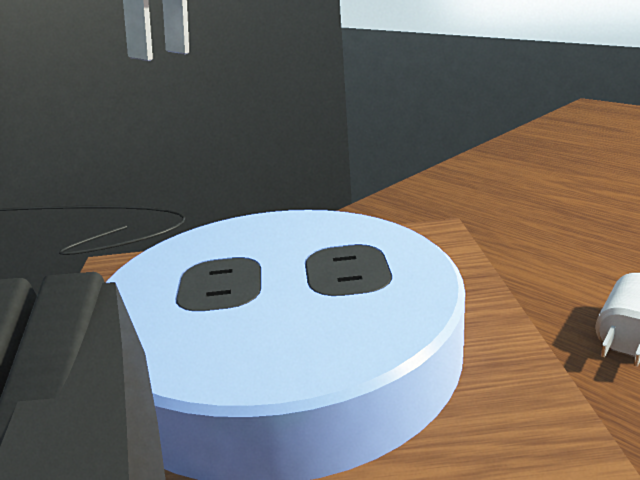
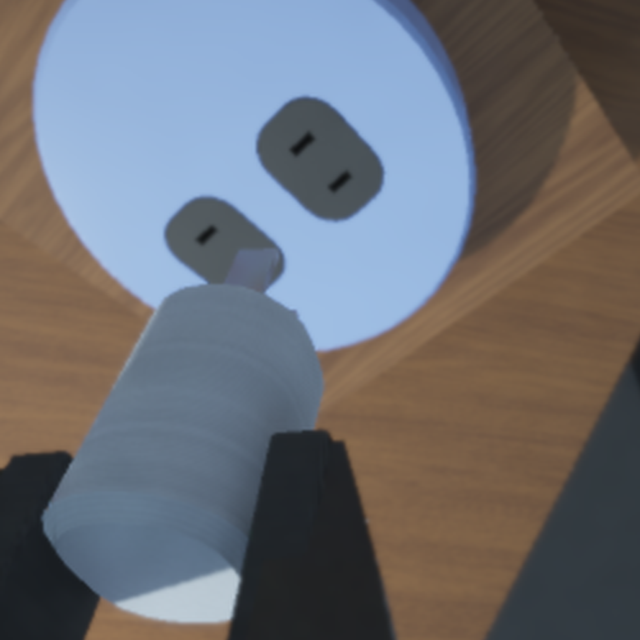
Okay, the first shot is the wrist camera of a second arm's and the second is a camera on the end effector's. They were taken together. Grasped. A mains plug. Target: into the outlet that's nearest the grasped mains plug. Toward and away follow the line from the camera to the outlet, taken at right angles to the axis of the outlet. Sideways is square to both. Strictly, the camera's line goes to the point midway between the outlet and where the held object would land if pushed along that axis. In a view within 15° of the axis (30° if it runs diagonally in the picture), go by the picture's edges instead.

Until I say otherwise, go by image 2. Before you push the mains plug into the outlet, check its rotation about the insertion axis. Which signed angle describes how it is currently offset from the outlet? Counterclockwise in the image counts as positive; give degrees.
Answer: -35°
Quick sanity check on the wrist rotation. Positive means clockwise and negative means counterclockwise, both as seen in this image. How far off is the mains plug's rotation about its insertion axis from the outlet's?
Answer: 35°
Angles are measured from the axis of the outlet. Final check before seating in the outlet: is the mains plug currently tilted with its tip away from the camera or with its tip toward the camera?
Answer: It is tilted with its tip 6° toward the camera.
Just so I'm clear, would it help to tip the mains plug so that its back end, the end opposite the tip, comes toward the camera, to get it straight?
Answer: Yes
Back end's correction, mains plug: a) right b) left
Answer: a
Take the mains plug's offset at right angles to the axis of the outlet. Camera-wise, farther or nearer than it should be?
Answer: Nearer
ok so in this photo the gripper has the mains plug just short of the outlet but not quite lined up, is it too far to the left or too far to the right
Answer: too far to the left
